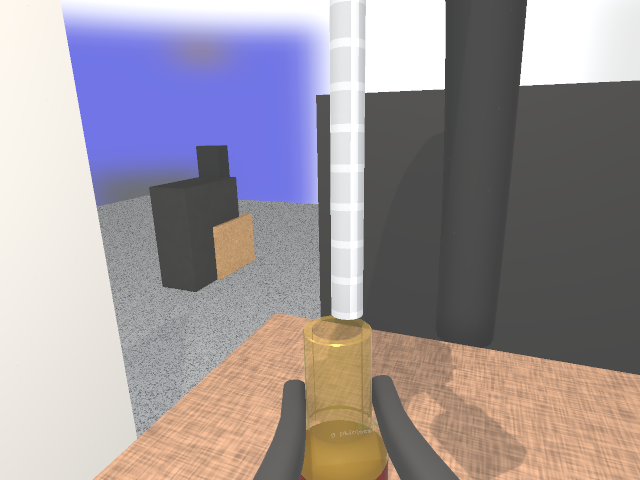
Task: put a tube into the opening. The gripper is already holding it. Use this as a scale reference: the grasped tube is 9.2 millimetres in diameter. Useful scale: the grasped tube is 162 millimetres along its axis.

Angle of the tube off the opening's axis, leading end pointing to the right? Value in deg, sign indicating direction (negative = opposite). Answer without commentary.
-1

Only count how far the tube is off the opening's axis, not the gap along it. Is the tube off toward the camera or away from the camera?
away from the camera

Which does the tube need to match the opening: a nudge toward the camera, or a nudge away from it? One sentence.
It needs a nudge toward the camera.

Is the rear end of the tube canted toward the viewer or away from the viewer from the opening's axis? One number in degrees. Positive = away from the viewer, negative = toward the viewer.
+2

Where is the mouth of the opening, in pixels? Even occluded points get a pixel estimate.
(337, 328)

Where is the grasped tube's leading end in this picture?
(347, 313)

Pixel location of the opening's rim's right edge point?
(362, 328)

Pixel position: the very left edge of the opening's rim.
(311, 328)

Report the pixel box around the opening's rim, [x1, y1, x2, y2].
[311, 318, 362, 340]

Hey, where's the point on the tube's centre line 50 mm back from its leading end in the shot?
(347, 138)

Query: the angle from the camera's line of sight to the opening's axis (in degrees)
65°

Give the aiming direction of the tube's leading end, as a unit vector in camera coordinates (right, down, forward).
[0.01, 0.98, 0.19]

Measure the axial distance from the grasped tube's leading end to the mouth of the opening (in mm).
4.0 mm

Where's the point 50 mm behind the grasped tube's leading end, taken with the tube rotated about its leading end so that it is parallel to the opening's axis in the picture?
(343, 138)

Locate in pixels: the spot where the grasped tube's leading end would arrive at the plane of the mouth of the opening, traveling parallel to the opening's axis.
(347, 326)

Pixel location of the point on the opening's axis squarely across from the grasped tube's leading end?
(336, 315)
